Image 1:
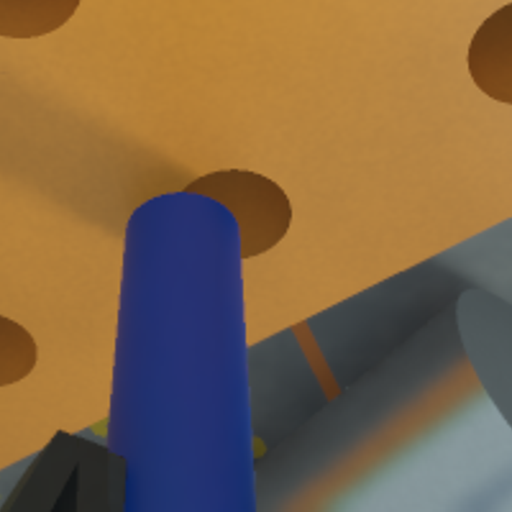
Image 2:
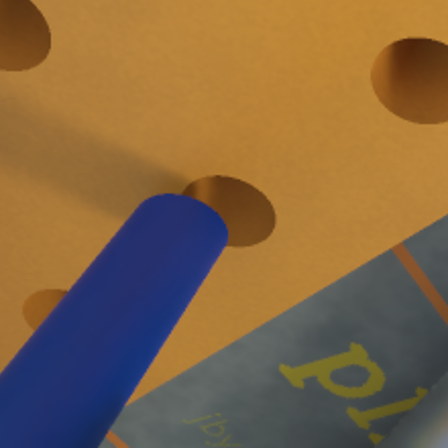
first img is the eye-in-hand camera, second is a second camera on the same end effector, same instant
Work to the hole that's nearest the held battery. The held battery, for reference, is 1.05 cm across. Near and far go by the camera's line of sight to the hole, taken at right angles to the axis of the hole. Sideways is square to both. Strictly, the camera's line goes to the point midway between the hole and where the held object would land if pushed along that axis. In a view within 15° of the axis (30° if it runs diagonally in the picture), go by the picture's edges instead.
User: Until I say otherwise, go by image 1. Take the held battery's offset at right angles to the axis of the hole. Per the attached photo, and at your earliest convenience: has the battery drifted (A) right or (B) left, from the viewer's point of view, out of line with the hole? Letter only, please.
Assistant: B
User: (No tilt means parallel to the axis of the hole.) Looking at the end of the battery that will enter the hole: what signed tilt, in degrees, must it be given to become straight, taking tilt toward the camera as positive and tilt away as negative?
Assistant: -2°
